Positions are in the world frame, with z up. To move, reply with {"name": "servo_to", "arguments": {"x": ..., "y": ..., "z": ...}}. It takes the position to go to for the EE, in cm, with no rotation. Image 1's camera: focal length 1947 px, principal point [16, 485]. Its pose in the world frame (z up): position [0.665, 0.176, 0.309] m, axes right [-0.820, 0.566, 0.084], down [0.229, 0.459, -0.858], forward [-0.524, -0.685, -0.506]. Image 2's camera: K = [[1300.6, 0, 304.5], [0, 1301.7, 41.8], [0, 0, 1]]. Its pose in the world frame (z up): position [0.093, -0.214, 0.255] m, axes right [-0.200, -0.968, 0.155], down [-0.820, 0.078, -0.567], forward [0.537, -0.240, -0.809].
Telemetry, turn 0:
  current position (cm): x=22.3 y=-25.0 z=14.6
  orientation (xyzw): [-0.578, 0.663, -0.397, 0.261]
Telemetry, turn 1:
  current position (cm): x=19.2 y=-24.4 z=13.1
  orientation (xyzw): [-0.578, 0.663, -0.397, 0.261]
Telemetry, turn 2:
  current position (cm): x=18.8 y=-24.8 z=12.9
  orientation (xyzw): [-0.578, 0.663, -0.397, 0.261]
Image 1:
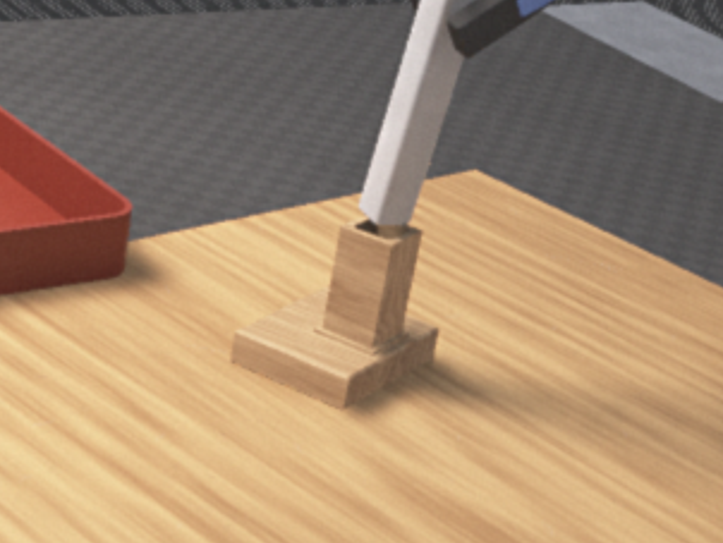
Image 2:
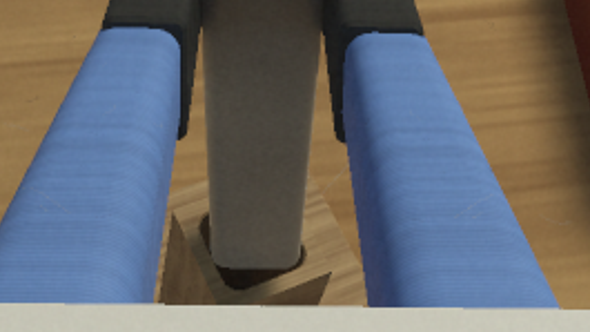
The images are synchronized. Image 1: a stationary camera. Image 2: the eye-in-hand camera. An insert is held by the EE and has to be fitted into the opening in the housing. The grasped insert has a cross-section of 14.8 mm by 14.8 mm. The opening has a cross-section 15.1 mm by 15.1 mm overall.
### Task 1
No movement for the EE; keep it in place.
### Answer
{"name": "servo_to", "arguments": {"x": 18.8, "y": -24.8, "z": 12.9}}
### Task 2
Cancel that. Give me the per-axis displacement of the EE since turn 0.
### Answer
x=-3.5 y=0.2 z=-1.7
